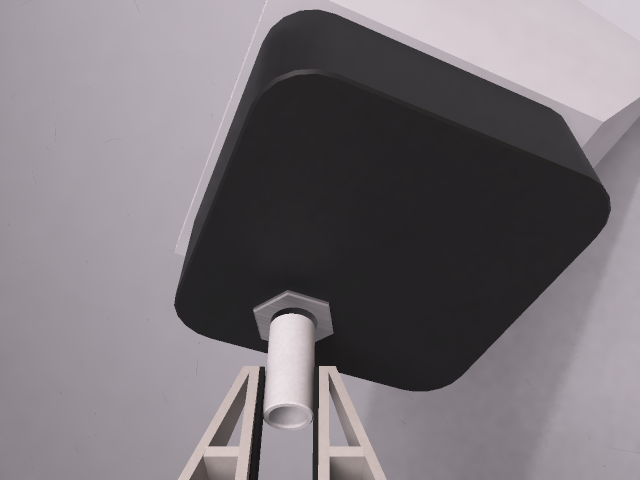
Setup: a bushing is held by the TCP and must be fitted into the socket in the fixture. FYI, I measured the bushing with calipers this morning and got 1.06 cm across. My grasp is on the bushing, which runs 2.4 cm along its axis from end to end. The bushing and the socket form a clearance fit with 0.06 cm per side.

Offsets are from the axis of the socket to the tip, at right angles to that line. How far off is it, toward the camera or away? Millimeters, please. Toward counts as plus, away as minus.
+6 mm

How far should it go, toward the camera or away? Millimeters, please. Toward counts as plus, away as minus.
-6 mm

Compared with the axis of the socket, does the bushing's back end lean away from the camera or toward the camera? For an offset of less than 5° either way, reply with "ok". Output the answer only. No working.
ok

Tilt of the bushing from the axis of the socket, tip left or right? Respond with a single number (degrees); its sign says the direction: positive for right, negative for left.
0.0
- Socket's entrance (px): (294, 323)
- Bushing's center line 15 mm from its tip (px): (289, 381)
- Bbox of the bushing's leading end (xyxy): [270, 313, 314, 343]
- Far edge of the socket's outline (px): (293, 338)
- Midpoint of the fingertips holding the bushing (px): (289, 374)
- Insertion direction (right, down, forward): [0.00, -0.66, 0.75]
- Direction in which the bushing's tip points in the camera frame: [0.00, -0.66, 0.75]
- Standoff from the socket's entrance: 6 mm
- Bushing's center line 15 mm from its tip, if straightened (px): (289, 381)
